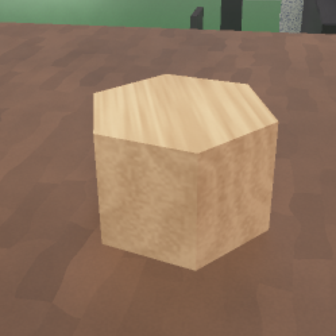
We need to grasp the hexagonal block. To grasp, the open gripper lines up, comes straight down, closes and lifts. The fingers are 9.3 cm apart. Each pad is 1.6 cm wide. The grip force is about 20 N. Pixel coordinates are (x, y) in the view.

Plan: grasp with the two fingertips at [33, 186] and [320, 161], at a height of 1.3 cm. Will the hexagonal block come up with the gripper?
Yes
